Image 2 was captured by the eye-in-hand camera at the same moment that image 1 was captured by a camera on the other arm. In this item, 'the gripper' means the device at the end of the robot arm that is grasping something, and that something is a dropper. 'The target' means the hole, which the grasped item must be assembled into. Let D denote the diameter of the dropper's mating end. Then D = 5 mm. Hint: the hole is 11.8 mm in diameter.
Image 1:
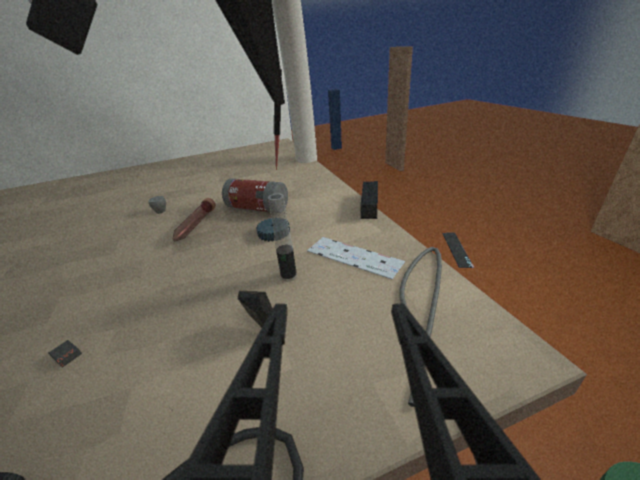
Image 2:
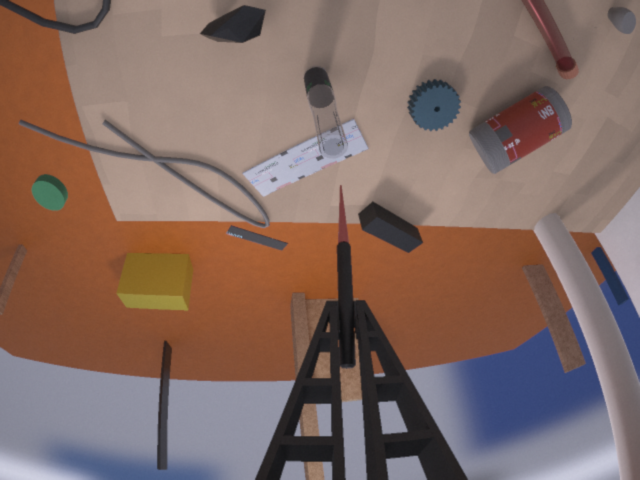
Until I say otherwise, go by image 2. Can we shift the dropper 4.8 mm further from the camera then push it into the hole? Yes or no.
No. That move goes the wrong way. Tilt the dropper's back end 7.6 degrees to the right and 6.2 degrees nearer to the camera, pivoting on its tip. Move the dropper 4.8 mm nearer to the camera. Then slide it straight in.
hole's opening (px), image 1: (275, 196)
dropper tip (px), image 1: (276, 170)
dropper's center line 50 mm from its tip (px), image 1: (277, 115)
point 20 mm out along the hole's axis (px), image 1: (272, 177)
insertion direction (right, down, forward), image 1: [0.08, 0.84, 0.54]
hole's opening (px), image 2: (333, 147)
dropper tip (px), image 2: (340, 185)
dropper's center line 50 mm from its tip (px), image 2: (344, 278)
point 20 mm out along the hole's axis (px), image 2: (339, 169)
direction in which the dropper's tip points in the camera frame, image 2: [0.00, -0.86, 0.51]
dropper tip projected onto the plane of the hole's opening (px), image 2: (333, 154)
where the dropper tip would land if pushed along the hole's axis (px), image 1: (280, 195)
